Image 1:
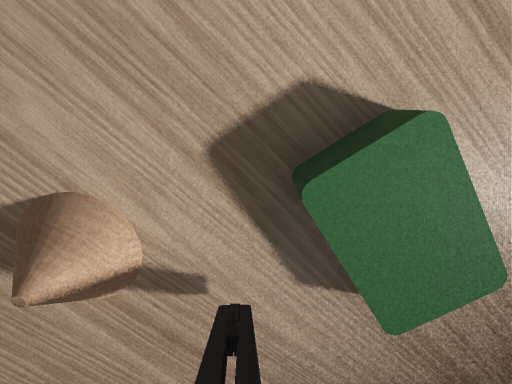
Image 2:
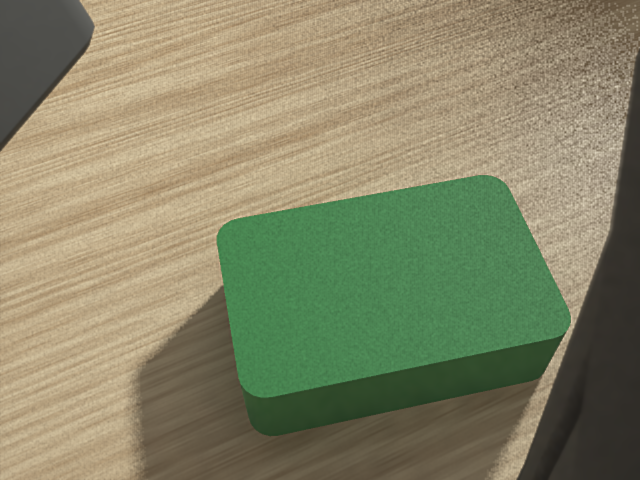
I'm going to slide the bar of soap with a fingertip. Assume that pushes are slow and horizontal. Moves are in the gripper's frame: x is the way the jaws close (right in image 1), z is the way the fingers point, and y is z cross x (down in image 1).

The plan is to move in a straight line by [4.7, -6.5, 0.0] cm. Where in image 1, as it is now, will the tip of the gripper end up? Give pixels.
[345, 181]

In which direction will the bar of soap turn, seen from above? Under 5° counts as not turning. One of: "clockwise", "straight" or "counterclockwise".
clockwise
